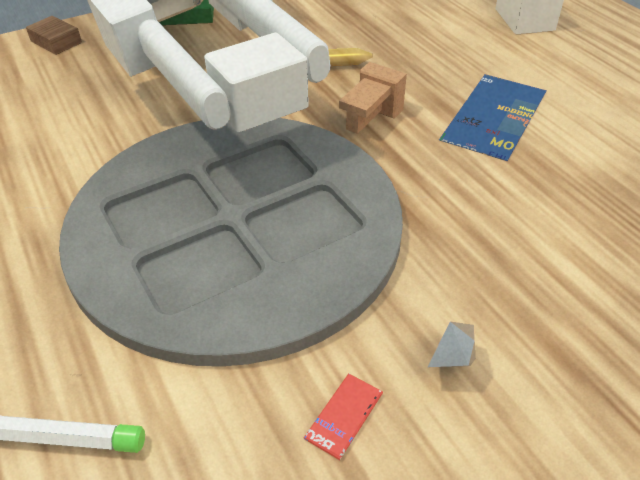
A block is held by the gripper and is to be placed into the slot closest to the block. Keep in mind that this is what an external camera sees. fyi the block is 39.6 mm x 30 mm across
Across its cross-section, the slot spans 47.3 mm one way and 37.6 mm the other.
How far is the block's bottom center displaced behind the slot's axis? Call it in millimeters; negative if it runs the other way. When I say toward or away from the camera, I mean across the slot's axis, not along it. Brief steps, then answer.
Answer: Bottom at [259, 105], slot at [259, 168]
Gap along the axis ≈ 28.3 mm
Pushed straight in, it lands at [264, 151]
Its miss has a component of 15.9 px away from the viewer
Scale that way ≈ 1.21 px/mm
Offset = 15.9 / 1.21 = 13.1 mm
Answer: 13.1
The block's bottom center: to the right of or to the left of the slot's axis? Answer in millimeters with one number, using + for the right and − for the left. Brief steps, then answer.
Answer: Bottom at [259, 105], slot at [259, 168]
Gap along the axis ≈ 28.3 mm
Pushed straight in, it lands at [264, 151]
Its miss has a component of 6.0 px to the right
Scale that way ≈ 1.94 px/mm
Offset = 6.0 / 1.94 = 3.1 mm
Answer: 3.1
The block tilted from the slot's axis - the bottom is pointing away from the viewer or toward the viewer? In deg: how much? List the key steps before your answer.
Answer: If it were straight, the block would be seen about 56° from end-on
It's seen about 56° from end-on
Its rear end leans 56 - 56 = 0°
Answer: 0°
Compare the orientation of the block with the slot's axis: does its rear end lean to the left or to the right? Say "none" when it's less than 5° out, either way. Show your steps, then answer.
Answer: Bottom at [259, 105]
20 mm back along its center line: [256, 69]
If it were straight, that would be at [256, 69]
The difference has a component of 0.0 px to the left
At about 2.13 px/mm, that's 0.0 / 2.13 = 0.0 mm
Its rear end leans asin(0.0 / 20) = 0° that way
Answer: none
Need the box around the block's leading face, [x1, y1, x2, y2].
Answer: [212, 81, 307, 132]
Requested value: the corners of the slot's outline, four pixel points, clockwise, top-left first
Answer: [201, 163], [282, 134], [318, 172], [234, 205]
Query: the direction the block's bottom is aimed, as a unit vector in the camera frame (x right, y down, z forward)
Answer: [0.01, 0.70, 0.72]
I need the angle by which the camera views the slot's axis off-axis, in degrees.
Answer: 51
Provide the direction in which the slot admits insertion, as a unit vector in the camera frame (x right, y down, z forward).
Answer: [0.01, 0.70, 0.72]
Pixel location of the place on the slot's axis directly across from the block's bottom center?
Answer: [255, 121]
